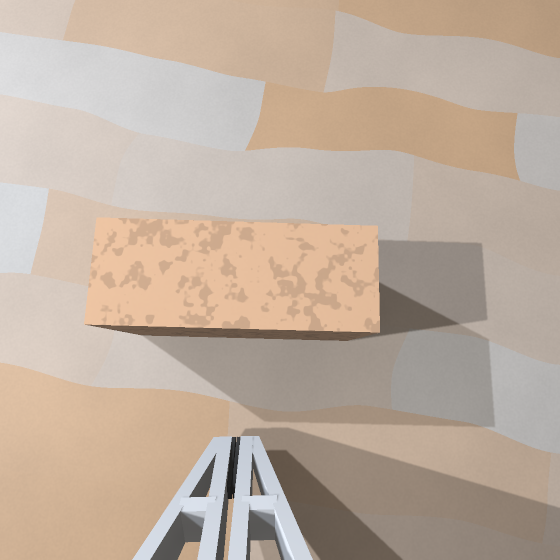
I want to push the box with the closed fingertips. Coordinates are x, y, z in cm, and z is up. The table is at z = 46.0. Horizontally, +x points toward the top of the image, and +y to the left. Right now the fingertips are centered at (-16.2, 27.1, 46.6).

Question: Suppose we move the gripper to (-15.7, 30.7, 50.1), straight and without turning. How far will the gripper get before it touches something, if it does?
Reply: All the way

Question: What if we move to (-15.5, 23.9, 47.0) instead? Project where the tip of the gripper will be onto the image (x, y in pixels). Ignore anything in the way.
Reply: (357, 415)
